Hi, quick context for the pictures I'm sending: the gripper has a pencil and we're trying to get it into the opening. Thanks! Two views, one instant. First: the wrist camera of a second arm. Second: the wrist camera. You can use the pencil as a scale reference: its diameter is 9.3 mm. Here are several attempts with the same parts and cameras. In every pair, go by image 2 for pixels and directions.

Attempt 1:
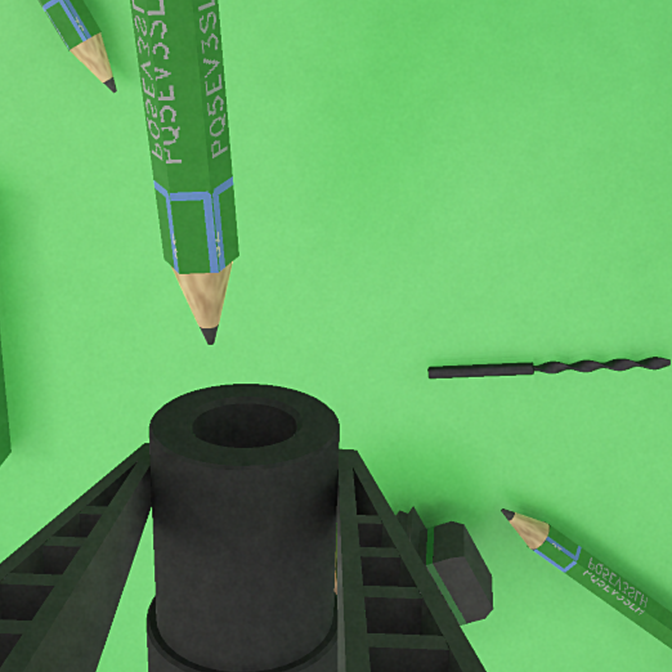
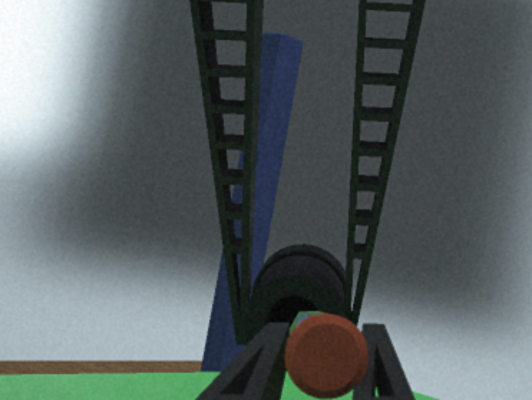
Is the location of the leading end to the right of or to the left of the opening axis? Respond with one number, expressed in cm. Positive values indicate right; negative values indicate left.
0.4
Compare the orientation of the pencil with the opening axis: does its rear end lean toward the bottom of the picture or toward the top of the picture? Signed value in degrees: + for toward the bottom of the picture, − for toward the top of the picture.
-12
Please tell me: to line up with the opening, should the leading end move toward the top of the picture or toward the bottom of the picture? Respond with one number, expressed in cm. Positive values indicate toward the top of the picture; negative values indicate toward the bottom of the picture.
-0.2
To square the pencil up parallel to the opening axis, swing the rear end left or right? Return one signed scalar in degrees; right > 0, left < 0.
-3
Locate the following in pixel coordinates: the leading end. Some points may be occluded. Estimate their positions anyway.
[308, 327]
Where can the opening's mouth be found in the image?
[293, 323]
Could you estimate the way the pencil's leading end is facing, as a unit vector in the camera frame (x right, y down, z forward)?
[-0.08, 0.14, 0.99]

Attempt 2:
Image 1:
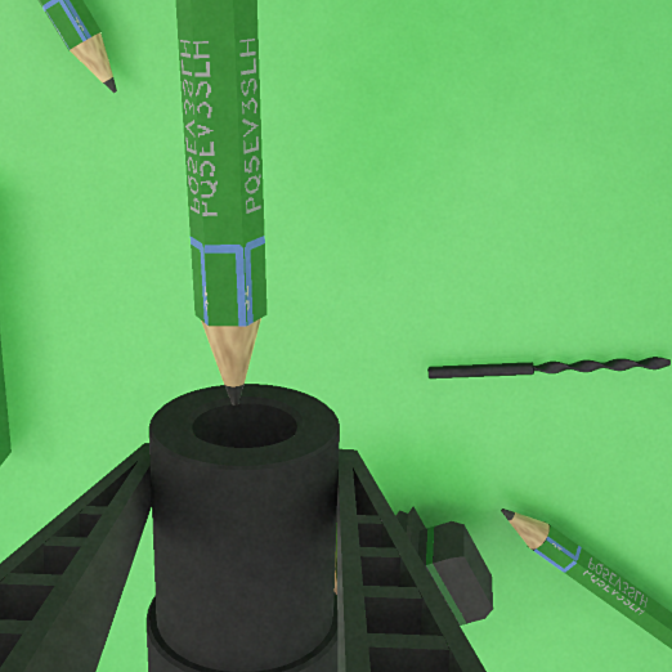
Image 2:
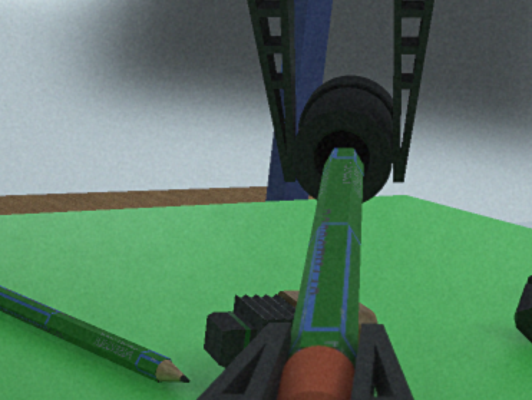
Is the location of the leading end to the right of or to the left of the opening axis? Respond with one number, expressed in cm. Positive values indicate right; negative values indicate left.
0.1
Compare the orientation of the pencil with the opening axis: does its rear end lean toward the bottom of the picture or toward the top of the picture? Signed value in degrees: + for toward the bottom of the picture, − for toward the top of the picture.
-1
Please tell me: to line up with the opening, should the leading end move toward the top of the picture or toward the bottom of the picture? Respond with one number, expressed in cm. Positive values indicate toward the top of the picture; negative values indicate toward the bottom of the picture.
-0.2
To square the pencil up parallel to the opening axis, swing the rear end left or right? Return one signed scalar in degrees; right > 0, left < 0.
-2
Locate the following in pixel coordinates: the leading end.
[345, 153]
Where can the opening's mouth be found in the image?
[341, 158]
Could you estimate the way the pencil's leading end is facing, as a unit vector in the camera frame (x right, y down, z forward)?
[-0.01, -0.22, 0.97]

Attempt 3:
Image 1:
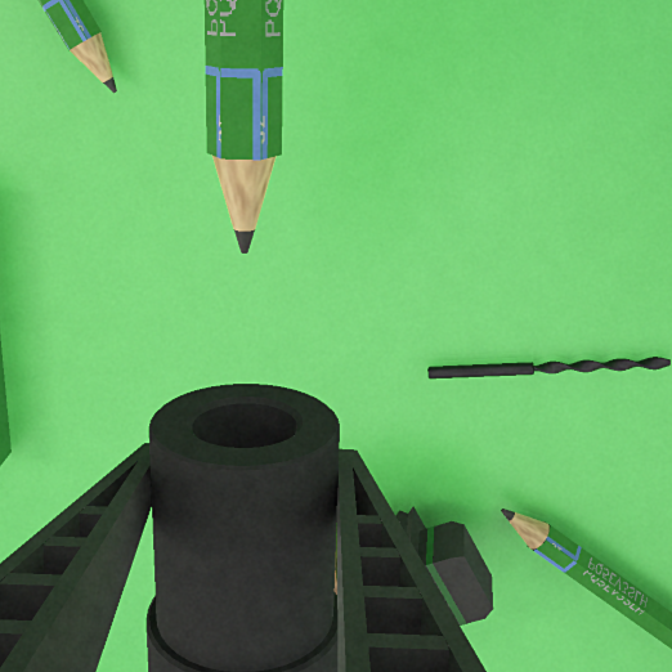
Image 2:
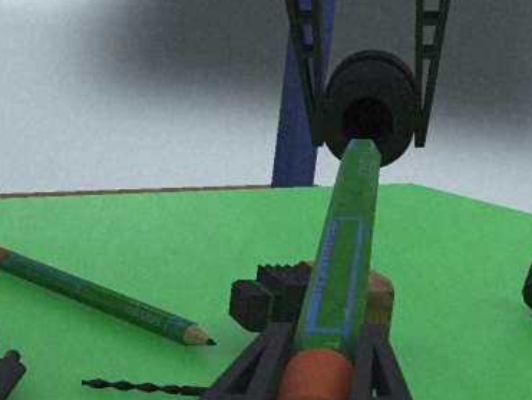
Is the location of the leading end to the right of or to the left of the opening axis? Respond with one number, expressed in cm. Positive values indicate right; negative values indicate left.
0.0
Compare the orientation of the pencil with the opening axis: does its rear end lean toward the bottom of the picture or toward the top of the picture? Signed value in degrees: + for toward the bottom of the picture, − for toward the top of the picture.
0
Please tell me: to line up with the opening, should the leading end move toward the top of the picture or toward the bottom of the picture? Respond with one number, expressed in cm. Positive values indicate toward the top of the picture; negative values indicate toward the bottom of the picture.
0.0
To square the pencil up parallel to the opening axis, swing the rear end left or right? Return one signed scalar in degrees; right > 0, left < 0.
0
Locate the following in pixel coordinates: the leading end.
[363, 143]
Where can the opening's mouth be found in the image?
[367, 123]
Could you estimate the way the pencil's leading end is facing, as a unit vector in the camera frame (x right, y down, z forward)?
[0.03, -0.24, 0.97]

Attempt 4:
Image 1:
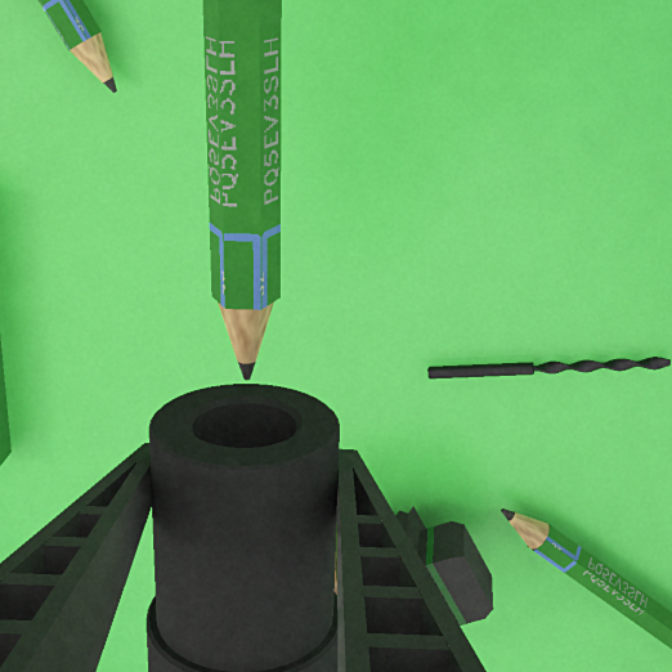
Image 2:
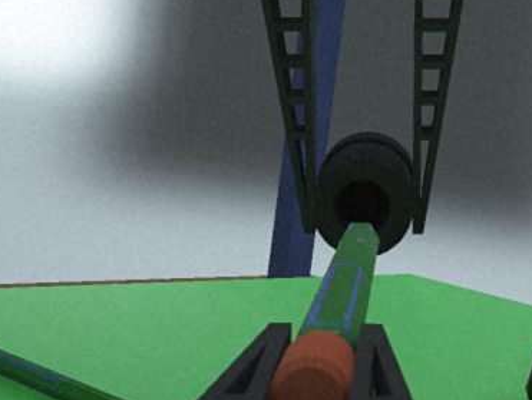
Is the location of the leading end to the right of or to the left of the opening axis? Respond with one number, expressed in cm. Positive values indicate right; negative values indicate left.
0.0
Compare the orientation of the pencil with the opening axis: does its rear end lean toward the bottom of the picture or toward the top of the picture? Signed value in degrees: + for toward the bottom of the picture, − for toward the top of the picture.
-6
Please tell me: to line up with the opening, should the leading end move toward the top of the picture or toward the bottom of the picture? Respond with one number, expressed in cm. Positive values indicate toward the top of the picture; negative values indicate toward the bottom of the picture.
0.5
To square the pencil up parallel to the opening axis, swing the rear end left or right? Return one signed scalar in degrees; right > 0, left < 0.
0
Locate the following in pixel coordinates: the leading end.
[362, 232]
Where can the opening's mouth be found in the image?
[362, 209]
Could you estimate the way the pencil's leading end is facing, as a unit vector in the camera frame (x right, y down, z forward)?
[0.02, -0.06, 1.00]
